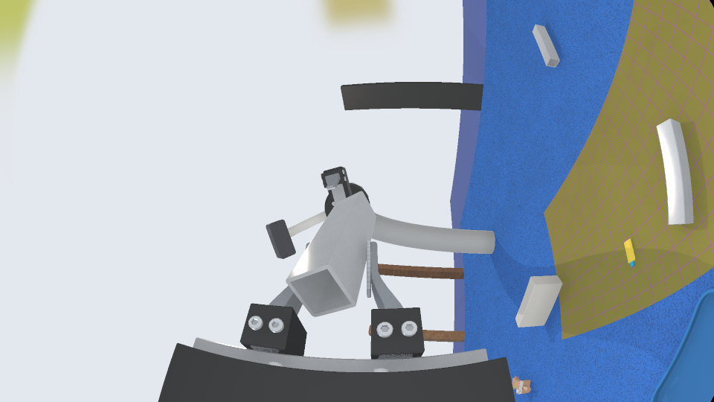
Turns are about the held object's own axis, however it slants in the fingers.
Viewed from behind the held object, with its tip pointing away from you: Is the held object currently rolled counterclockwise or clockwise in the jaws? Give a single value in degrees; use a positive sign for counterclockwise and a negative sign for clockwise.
26

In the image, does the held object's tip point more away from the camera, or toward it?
away
